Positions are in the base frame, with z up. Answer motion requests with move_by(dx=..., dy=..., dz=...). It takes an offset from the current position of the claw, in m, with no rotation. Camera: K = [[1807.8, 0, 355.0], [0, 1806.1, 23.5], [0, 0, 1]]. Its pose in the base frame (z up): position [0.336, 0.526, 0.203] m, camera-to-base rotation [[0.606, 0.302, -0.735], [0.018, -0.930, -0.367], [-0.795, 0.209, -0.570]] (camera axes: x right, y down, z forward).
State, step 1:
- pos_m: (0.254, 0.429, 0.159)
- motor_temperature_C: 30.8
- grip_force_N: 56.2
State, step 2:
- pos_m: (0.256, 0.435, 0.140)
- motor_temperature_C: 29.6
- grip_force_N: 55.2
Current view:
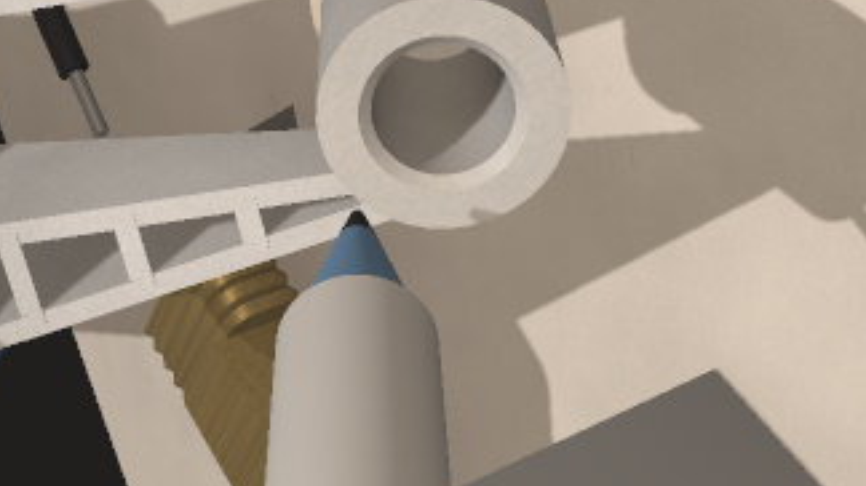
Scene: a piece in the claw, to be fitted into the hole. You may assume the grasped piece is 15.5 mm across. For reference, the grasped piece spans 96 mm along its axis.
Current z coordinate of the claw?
0.140 m
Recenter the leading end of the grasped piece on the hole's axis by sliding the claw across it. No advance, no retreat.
move_by(dx=0.006, dy=0.007, dz=-0.008)
